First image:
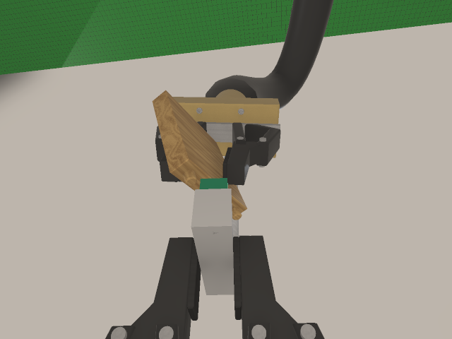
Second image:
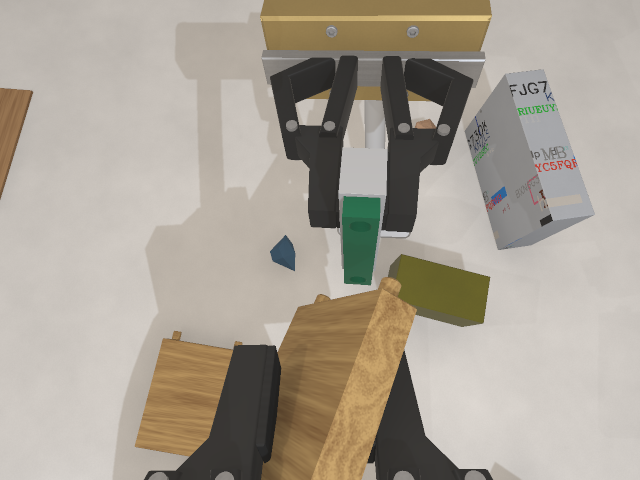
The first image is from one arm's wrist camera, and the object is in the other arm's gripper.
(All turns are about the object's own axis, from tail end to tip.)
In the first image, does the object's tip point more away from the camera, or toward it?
Toward

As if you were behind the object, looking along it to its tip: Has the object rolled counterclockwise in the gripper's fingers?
No
